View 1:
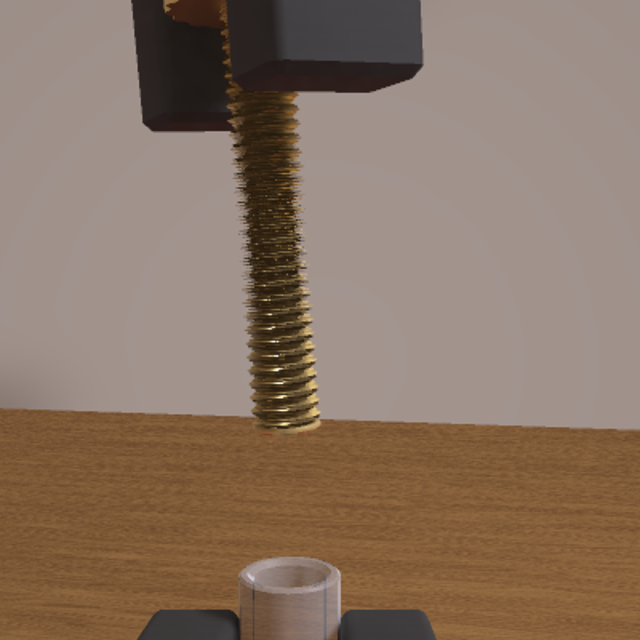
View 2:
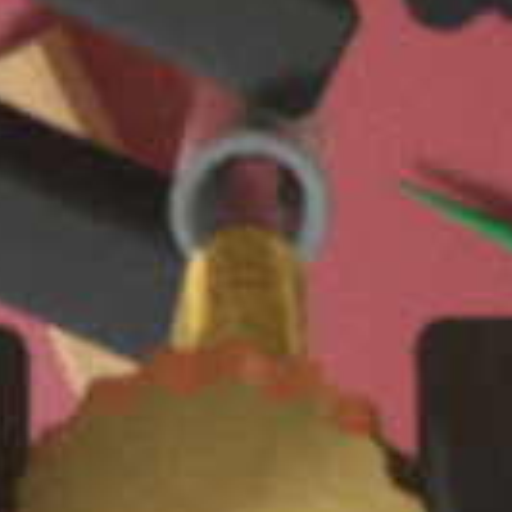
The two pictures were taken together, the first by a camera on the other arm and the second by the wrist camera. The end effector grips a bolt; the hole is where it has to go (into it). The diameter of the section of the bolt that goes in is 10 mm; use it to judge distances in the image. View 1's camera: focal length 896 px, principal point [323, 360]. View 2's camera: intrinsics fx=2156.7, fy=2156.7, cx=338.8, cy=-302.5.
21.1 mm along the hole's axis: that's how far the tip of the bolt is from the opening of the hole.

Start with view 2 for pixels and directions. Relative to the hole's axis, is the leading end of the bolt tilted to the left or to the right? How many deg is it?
0°
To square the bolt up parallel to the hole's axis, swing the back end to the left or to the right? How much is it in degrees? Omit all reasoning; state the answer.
0°
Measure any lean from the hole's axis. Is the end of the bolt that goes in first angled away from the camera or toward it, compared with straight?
away
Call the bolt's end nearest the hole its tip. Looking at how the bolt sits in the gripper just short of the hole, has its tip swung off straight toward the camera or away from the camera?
Its tip has swung 4° away from the camera.
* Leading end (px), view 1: [287, 428]
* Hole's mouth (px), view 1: [289, 572]
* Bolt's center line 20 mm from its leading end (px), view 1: [276, 287]
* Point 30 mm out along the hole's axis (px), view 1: [288, 366]
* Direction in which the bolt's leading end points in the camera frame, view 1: [0.07, 0.99, 0.14]
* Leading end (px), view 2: [245, 285]
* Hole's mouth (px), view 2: [251, 210]
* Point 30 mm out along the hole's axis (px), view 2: [240, 326]
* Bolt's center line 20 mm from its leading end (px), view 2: [238, 357]
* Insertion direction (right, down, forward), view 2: [-0.01, -0.06, 1.00]
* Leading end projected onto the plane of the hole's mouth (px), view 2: [252, 207]
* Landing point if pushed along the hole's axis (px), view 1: [287, 572]
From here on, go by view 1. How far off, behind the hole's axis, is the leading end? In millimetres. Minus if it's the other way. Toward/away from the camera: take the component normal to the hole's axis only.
0.0
